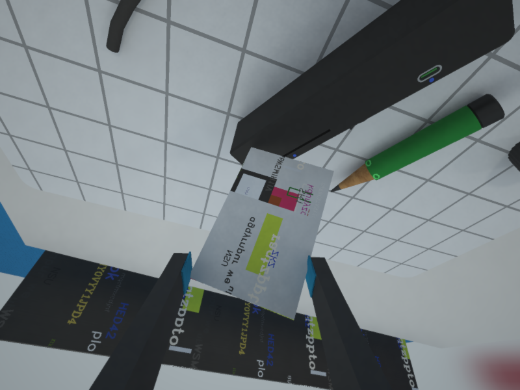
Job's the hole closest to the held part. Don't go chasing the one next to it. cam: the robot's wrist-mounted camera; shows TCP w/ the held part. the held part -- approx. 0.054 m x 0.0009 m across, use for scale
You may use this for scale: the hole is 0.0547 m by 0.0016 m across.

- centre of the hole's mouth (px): (291, 151)
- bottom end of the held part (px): (291, 158)
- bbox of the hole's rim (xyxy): [259, 129, 329, 170]
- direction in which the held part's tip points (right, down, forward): [0.34, -0.83, 0.43]
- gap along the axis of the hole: 7.0 mm
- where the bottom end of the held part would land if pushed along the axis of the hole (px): (291, 151)
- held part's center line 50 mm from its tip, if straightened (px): (291, 225)

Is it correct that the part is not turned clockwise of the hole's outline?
No

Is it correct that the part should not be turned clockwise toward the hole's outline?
Yes

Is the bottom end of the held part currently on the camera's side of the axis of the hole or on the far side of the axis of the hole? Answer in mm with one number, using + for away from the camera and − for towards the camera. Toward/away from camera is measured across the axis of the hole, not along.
0.1

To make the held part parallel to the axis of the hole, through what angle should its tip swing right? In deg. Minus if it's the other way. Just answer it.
-17

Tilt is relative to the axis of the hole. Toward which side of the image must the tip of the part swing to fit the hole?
Left

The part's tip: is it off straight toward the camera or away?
Toward, by 12°.

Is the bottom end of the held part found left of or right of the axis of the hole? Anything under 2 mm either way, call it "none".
none
